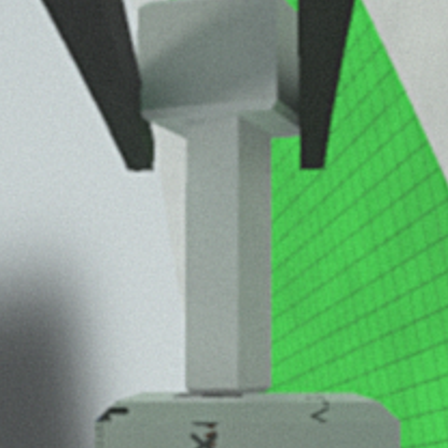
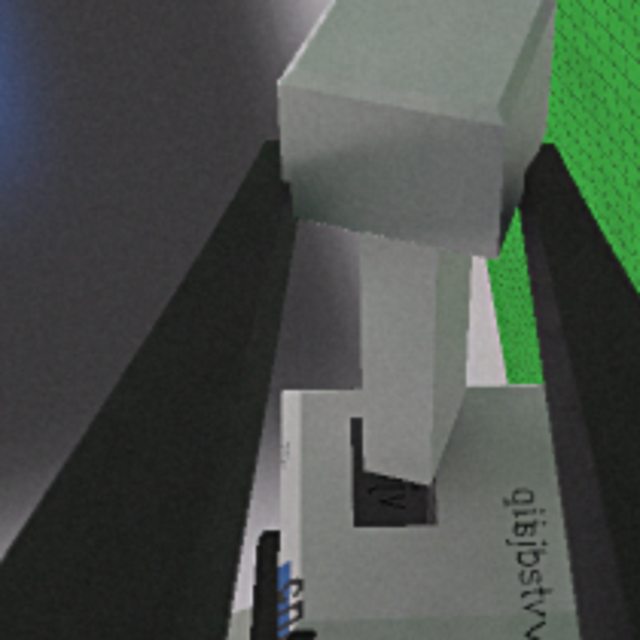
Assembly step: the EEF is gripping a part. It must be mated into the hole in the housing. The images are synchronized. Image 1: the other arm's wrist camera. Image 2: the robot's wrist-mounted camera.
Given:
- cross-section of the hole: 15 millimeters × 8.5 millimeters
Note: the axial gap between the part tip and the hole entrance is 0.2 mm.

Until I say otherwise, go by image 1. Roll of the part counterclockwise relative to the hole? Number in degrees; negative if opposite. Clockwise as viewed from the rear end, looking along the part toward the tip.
-19

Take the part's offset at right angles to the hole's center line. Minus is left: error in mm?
2.7 mm

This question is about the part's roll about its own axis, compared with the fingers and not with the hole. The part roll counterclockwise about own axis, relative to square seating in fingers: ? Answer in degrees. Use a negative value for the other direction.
-16

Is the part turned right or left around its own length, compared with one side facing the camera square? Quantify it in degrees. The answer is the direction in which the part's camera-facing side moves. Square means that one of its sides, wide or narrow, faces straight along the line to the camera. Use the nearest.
left, 20°

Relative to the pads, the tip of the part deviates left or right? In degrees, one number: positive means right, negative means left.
0

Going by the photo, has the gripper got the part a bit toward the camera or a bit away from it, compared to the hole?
A bit away from the camera, 4.5 mm.

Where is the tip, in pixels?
(229, 393)

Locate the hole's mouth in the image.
(208, 395)

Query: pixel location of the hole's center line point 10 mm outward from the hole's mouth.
(209, 316)

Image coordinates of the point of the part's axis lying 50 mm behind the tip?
(231, 23)

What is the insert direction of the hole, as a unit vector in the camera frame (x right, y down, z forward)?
[0.00, 1.00, 0.05]

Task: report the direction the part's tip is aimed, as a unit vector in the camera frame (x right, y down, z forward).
[0.00, 1.00, 0.05]

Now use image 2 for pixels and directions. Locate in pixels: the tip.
(415, 435)

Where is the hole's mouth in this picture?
(393, 469)

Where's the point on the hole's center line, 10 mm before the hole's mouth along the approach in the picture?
(393, 406)

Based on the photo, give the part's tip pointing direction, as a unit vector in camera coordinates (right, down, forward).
[-0.01, 0.85, 0.53]

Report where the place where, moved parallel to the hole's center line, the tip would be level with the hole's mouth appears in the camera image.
(415, 436)

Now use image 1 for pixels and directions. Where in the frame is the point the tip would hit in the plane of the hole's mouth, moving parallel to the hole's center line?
(229, 394)

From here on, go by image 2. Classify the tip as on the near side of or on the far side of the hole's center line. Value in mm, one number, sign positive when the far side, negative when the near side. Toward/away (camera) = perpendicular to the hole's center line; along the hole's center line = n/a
+4.7

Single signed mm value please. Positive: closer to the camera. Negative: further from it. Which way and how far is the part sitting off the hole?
-4.7
